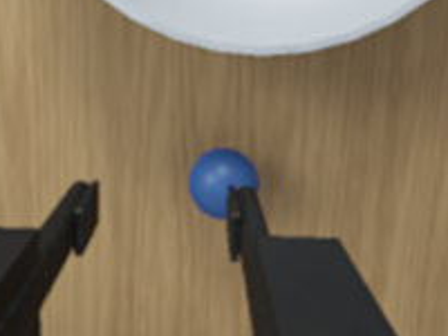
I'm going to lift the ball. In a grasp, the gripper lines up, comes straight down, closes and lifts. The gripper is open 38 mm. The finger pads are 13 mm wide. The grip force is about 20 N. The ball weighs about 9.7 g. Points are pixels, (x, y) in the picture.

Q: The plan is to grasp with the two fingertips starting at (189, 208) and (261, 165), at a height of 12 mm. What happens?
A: It's held firmly, and lifts cleanly.
